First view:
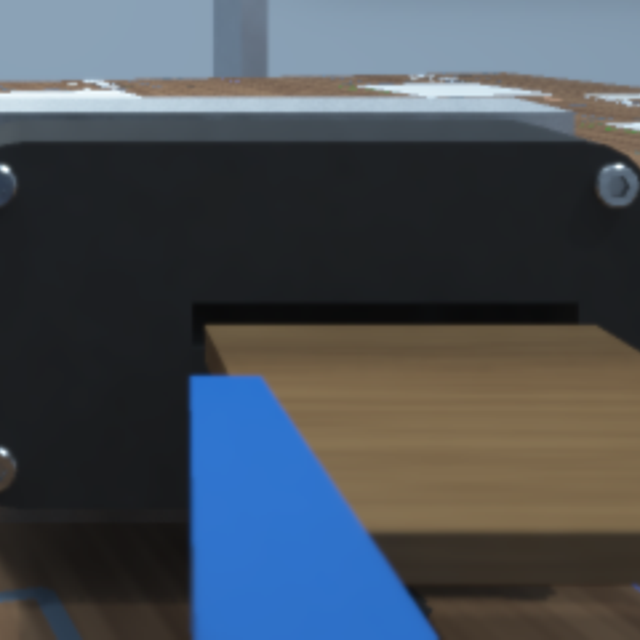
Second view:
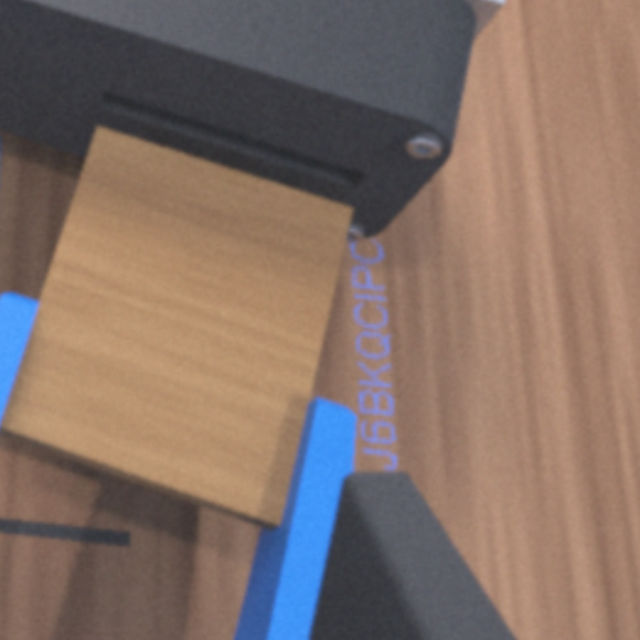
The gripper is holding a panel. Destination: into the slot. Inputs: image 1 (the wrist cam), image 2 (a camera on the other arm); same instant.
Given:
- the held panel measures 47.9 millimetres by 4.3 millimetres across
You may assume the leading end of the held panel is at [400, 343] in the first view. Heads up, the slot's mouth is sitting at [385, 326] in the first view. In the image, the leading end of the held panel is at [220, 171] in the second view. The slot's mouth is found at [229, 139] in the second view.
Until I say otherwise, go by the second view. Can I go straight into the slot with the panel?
Yes. It's lined up and straight, so push it straight in.
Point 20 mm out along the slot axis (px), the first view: [432, 371]
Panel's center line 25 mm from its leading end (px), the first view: [466, 408]
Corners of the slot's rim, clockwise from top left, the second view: [104, 91], [366, 174], [355, 188], [99, 106]
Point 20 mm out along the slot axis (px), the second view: [204, 231]
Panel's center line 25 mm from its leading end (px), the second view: [187, 289]
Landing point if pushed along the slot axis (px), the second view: [229, 140]
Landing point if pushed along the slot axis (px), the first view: [385, 328]
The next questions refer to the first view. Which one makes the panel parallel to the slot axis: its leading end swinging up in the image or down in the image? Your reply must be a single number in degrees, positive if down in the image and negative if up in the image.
0
